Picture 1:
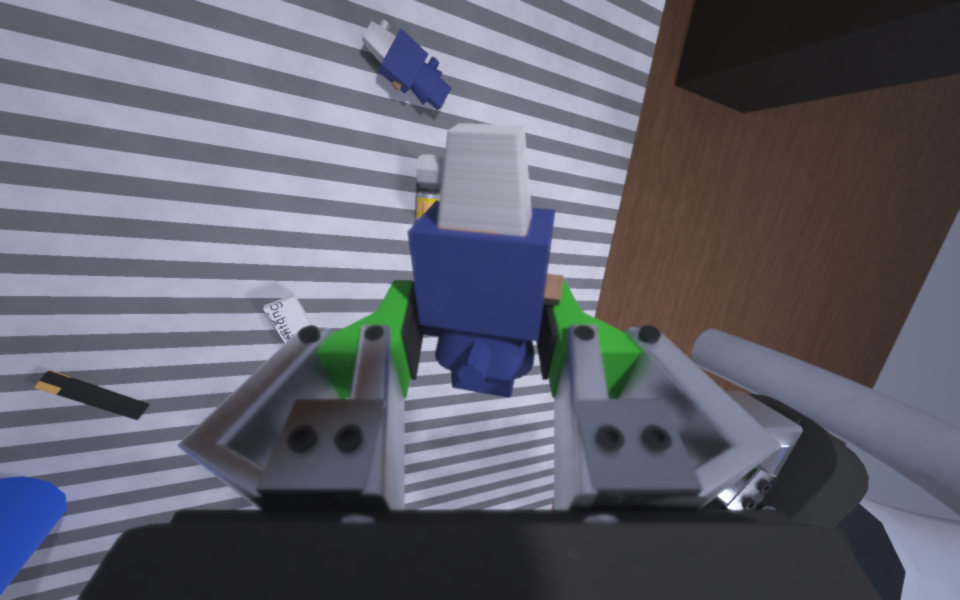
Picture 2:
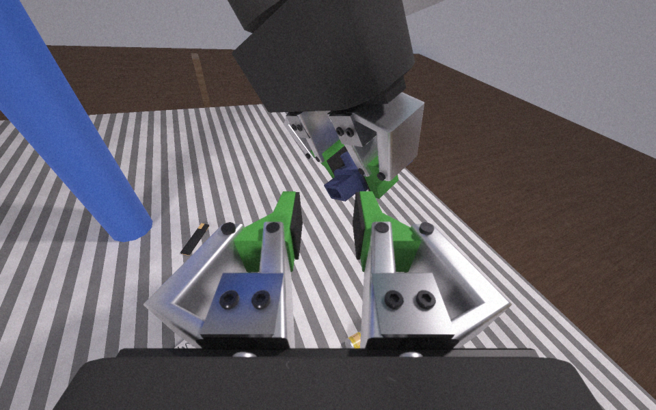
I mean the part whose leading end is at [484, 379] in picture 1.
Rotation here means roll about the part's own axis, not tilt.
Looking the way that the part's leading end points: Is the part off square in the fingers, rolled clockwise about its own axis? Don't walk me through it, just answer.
yes

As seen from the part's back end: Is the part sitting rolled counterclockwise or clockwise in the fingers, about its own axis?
clockwise

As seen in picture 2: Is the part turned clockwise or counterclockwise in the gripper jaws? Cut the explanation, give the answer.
counterclockwise

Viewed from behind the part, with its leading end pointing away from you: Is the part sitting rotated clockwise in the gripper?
yes
